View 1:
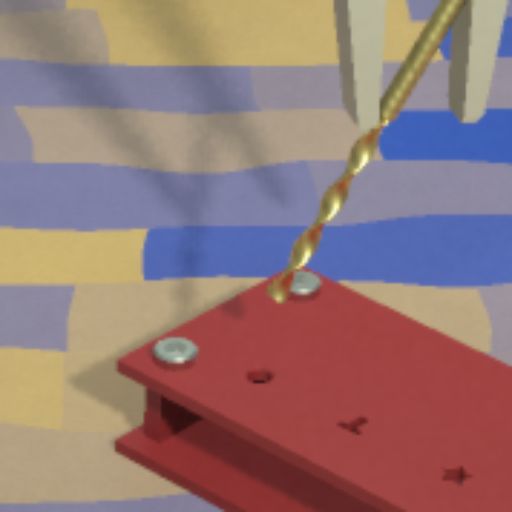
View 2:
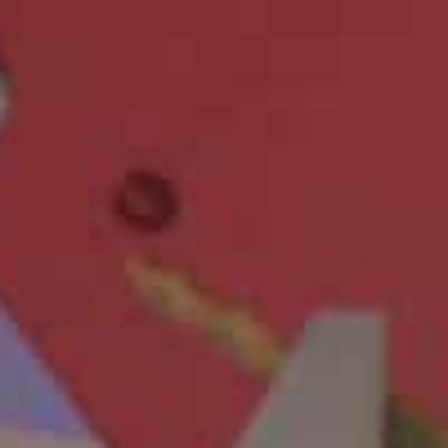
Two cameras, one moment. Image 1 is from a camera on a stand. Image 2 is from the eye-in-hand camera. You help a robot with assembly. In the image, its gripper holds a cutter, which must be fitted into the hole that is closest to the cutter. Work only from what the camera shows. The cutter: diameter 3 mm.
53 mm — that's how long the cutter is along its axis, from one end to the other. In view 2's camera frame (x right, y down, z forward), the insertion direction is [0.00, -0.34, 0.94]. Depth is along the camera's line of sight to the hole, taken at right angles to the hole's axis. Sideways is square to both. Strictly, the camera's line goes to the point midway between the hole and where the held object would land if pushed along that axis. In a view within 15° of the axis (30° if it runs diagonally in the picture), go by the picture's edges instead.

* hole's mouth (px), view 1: (259,375)
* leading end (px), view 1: (274,297)
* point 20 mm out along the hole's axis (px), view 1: (265,248)
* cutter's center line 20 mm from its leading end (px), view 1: (350,172)
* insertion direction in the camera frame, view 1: [-0.11, 0.89, 0.45]
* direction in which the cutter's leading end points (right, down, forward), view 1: [-0.52, 0.85, 0.10]
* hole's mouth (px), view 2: (144,201)
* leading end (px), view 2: (149,268)
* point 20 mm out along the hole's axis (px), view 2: (89,352)
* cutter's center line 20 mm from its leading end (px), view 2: (318,378)
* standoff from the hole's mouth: 11.6 mm
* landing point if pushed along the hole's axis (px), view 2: (177,186)
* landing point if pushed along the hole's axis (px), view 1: (271,369)

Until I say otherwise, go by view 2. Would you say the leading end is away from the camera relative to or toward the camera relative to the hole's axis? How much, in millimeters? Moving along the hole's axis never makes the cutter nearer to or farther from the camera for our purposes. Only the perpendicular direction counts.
1.5 mm toward

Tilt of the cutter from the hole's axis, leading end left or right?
left

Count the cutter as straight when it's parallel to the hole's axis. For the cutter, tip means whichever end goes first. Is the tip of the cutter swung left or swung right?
It's swung left.

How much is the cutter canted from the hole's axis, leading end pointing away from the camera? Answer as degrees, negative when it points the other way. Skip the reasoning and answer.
17

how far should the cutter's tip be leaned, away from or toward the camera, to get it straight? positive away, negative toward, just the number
-17°

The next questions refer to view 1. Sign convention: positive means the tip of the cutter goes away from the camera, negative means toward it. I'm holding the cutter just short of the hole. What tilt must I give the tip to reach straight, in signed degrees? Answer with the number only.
16
